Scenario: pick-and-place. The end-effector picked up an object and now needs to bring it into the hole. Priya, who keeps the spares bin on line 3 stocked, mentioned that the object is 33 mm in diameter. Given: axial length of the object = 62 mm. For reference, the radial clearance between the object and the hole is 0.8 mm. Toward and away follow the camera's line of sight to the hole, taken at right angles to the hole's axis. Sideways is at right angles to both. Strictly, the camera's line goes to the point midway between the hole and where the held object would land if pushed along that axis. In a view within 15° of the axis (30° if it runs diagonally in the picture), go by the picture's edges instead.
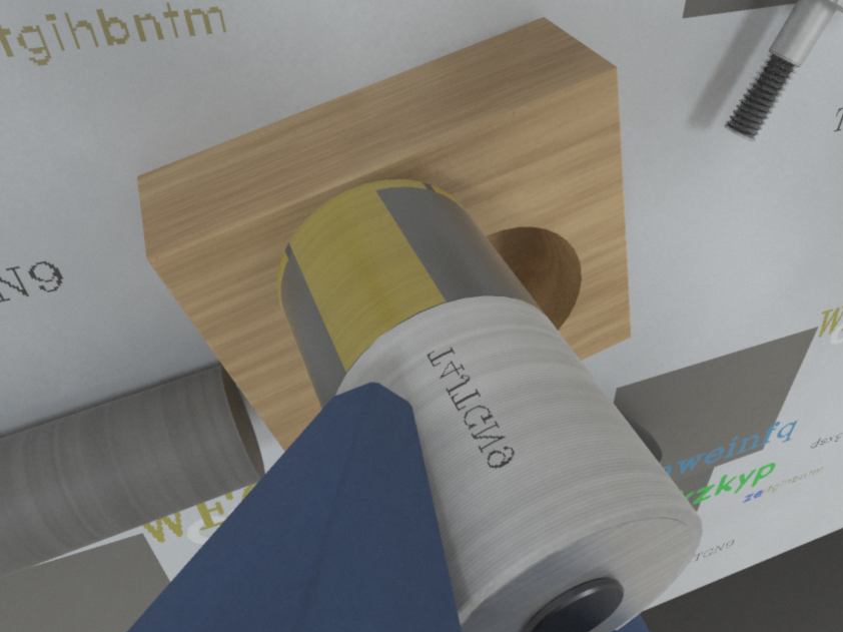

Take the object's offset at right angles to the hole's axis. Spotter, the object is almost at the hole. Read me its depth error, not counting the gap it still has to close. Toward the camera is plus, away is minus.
+29.3 mm
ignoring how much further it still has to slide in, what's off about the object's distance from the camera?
it's too close
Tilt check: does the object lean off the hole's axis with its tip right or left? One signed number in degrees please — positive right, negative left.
-0.8
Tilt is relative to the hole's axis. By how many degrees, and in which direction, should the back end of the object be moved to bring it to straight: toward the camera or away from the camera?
3.4°, toward the camera
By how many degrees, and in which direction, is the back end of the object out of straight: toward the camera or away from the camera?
3.4°, away from the camera
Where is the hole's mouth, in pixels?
[504, 303]
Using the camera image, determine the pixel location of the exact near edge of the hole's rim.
[472, 243]
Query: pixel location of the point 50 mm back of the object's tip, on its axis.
[524, 524]
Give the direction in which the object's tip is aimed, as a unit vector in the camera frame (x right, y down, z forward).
[-0.42, -0.66, 0.62]
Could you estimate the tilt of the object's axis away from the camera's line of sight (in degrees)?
41.0°
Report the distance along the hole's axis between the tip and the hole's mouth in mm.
8.5 mm
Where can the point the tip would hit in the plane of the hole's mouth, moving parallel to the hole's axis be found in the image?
[366, 243]
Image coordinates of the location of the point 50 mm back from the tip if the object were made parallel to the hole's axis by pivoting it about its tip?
[510, 517]
